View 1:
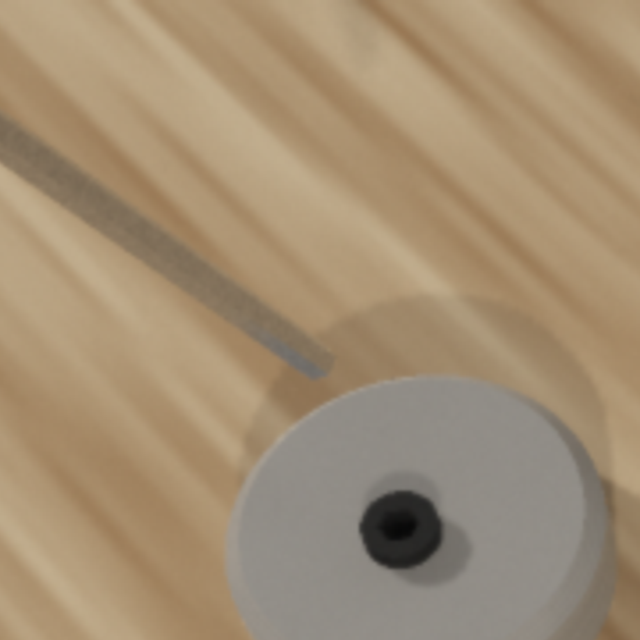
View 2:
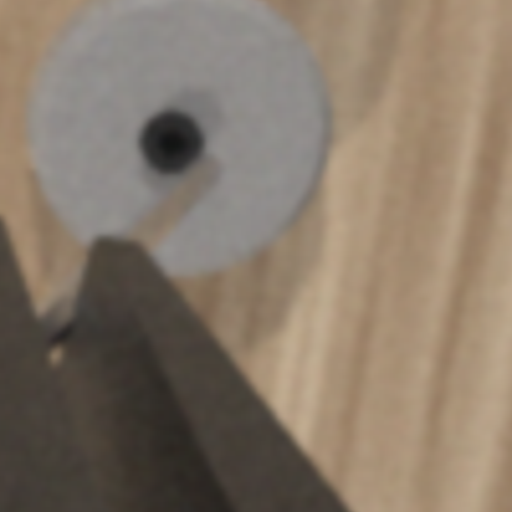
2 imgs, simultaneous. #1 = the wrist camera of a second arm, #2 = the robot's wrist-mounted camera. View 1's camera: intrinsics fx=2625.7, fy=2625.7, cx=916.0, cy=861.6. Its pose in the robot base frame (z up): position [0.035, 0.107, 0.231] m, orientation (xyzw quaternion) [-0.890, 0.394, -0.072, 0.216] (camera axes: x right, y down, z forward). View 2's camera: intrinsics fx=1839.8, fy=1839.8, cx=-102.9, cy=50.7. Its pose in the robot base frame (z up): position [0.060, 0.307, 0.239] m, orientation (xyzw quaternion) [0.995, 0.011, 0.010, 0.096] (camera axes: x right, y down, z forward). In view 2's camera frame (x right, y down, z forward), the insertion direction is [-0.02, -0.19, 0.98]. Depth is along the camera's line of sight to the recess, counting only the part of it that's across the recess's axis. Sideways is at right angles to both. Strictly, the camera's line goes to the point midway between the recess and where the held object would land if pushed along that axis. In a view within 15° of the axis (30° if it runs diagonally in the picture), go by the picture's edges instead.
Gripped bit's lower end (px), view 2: (208, 168)
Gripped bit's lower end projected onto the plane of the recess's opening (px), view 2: (174, 121)
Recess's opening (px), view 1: (398, 523)
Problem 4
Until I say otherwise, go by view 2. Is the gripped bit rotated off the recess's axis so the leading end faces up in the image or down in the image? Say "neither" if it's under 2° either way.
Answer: Down
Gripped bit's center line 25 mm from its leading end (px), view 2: (163, 212)
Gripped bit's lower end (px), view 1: (320, 363)
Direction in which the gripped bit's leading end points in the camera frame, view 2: [0.34, -0.12, 0.93]
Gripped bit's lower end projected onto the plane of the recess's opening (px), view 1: (378, 507)
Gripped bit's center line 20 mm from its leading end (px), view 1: (195, 274)
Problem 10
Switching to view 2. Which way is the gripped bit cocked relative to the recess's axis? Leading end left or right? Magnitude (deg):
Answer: 21.0° right
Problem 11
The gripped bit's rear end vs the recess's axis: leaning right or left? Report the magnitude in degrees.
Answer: 21.0° left
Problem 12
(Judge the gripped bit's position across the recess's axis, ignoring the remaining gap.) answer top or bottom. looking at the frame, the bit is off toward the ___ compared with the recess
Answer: top
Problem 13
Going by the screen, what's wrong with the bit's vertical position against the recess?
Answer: It's high
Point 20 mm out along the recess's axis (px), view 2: (201, 186)
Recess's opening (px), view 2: (173, 144)
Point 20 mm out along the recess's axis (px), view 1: (352, 404)
